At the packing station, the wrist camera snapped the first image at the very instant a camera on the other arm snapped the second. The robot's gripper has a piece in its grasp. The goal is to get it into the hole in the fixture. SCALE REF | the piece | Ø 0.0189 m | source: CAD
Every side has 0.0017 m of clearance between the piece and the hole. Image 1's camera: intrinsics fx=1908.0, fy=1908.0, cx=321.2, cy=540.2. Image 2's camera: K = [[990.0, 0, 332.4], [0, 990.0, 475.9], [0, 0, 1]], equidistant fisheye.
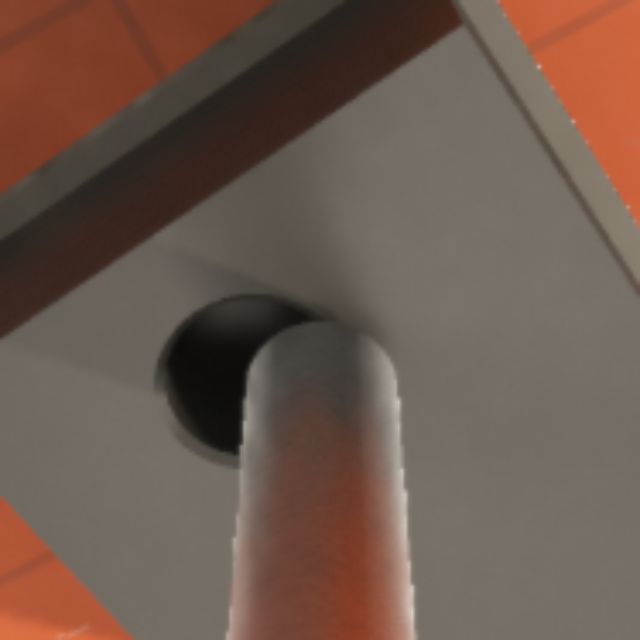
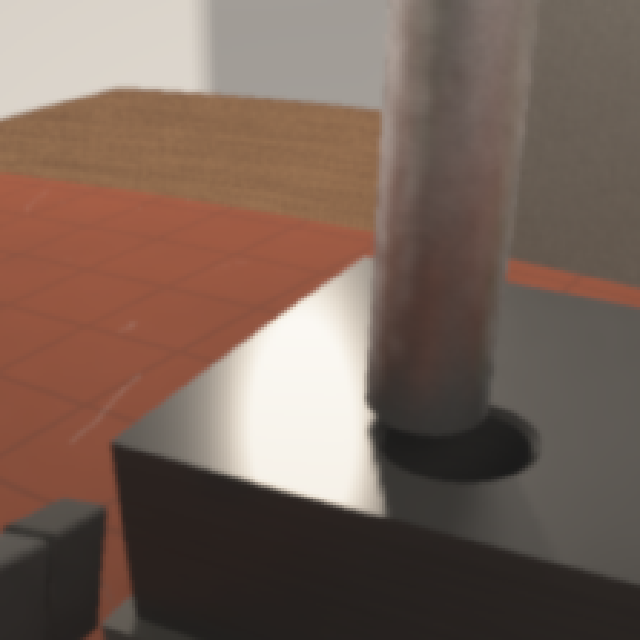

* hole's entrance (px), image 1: (253, 383)
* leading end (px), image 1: (321, 389)
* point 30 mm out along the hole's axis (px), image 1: (269, 505)
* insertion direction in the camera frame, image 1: [-0.09, -0.53, 0.84]
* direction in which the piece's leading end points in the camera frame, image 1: [0.00, -0.53, 0.85]
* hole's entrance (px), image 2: (458, 438)
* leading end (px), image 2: (426, 400)
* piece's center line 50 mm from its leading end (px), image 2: (457, 76)
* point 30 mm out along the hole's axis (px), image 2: (470, 243)
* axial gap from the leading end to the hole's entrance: 2.4 mm
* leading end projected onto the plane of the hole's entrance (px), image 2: (426, 414)
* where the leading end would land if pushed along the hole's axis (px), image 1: (320, 381)
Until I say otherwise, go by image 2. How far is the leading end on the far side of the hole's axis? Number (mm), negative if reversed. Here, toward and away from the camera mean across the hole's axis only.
6.8
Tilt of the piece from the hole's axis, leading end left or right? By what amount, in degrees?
left, 2.8°
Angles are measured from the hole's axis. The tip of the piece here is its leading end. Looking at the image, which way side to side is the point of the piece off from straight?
Left
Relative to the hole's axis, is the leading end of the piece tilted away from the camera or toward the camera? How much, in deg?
away, 4.4°
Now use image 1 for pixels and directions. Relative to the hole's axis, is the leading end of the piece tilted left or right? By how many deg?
right, 5.1°
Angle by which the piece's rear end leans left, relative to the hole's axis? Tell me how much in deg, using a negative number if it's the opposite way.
5.1
